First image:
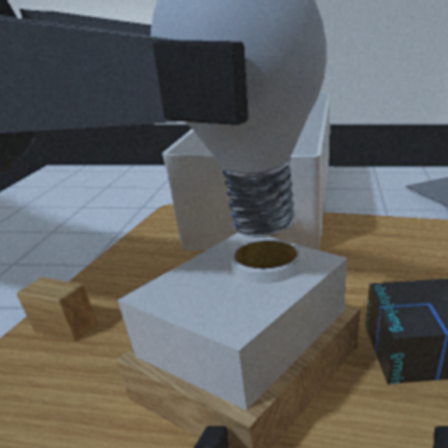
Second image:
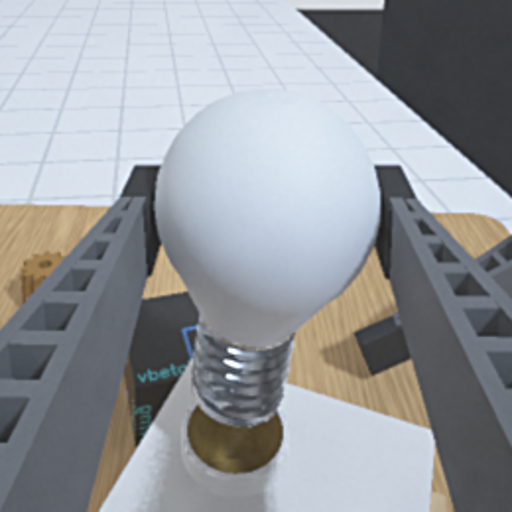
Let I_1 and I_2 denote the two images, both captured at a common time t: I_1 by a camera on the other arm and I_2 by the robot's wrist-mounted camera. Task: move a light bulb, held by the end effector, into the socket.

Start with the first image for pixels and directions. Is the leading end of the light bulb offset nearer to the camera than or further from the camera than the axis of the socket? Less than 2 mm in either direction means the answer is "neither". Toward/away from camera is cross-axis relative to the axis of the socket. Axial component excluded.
neither

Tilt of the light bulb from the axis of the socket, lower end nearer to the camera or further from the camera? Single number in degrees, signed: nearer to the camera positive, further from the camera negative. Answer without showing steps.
-5

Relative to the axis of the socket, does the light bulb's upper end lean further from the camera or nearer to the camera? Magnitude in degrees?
nearer, 5°

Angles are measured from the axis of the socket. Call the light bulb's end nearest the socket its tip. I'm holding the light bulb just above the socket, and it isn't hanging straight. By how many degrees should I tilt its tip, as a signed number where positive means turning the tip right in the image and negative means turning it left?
-3°

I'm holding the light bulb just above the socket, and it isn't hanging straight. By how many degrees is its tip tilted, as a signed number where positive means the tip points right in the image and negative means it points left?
3°
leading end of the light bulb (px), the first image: (264, 223)
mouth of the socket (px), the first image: (266, 254)
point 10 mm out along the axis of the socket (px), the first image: (264, 231)
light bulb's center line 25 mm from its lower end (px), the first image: (255, 161)
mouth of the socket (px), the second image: (235, 428)
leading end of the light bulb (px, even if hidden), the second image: (236, 387)
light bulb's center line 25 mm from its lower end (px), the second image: (248, 311)
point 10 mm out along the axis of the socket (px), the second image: (236, 398)
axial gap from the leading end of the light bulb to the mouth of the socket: 13.7 mm
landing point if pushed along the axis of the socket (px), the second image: (235, 428)
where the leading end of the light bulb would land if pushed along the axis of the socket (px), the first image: (266, 254)

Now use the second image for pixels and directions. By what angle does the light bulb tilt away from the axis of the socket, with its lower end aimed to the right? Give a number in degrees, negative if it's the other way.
-6

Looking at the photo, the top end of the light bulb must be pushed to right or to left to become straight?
left
